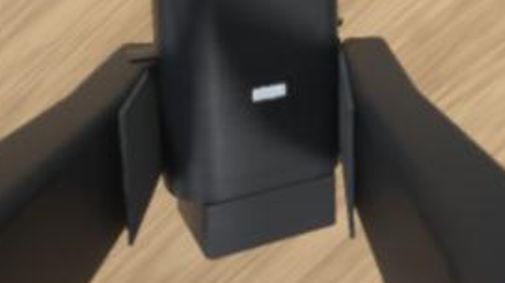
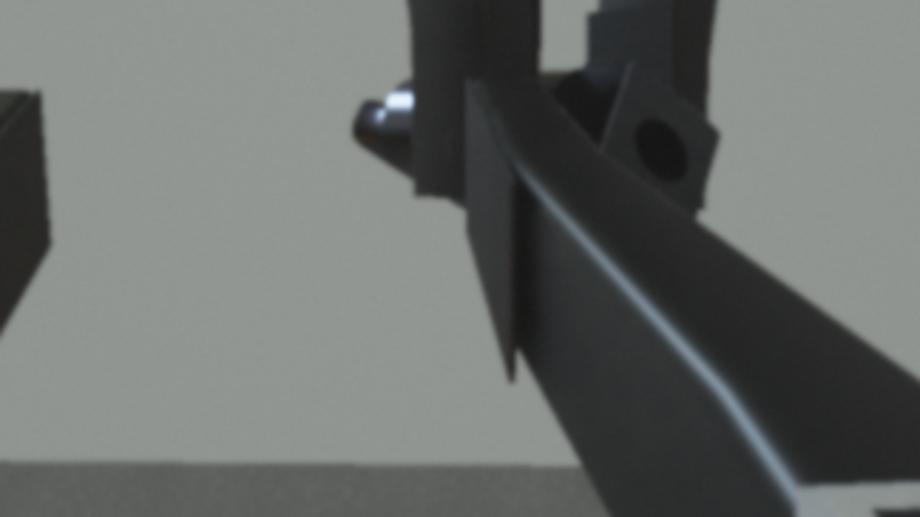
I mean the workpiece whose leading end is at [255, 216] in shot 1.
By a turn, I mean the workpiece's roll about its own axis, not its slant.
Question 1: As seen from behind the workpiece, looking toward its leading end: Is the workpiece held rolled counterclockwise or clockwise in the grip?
Counterclockwise
